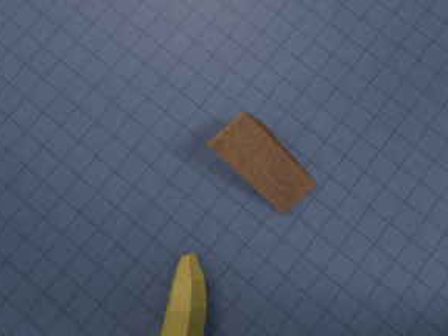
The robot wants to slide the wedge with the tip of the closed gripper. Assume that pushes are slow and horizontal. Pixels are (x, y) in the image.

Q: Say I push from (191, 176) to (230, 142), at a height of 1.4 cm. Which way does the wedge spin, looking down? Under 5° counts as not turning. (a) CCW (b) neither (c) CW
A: c
